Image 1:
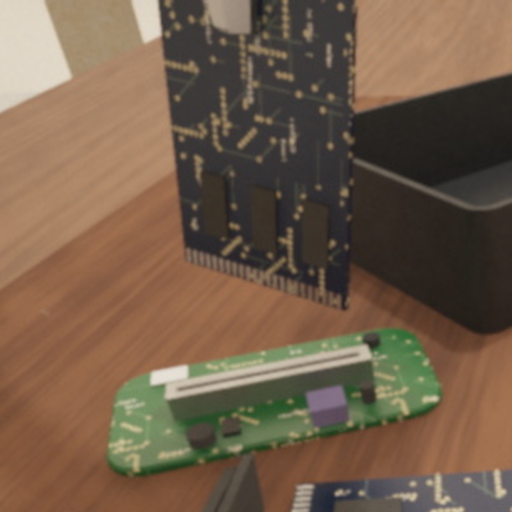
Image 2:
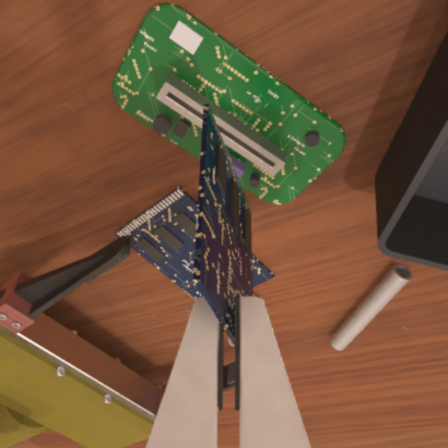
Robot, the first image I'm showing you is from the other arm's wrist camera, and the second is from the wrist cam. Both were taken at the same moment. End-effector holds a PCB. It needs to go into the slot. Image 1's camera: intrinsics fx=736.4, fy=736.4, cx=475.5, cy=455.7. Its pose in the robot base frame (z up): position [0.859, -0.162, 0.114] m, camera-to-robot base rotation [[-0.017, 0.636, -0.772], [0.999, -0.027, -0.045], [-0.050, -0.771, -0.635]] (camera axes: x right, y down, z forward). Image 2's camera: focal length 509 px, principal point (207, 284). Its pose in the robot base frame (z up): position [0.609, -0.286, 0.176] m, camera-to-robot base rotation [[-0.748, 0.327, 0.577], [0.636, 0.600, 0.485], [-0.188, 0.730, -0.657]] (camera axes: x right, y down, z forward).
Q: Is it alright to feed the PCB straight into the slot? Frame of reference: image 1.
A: Not yet. Swing the PCB's tail end 11° to the left, pivoting on its leading end. Roll it 39° anticlockwise, as seen from its tail end. Move the PCB 4 mm to the left and 5 mm nearer to the camera. Then push it straight in.
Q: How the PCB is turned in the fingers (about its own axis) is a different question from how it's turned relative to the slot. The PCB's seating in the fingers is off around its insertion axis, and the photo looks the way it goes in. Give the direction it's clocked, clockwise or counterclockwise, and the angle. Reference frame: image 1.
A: counterclockwise, 18°
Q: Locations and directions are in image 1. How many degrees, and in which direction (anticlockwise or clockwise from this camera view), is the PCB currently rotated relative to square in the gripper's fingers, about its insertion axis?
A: 18°, anticlockwise
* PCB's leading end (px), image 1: (265, 285)
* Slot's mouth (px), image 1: (270, 370)
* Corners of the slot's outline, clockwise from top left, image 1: (178, 387), (357, 351), (358, 355), (178, 390)
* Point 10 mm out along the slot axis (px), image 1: (261, 338)
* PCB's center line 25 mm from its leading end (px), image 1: (260, 184)
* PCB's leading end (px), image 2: (229, 161)
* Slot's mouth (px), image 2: (222, 131)
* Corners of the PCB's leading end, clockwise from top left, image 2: (204, 105), (208, 104), (250, 207), (246, 208)
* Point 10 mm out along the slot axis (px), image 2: (217, 146)
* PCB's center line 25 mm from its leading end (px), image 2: (229, 215)
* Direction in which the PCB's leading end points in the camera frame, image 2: [0.03, -0.80, 0.59]
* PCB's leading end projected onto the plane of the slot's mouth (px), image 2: (239, 127)
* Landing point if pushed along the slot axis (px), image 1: (283, 358)
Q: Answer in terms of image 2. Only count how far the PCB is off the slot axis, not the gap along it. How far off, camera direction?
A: 4 mm too close to the camera.
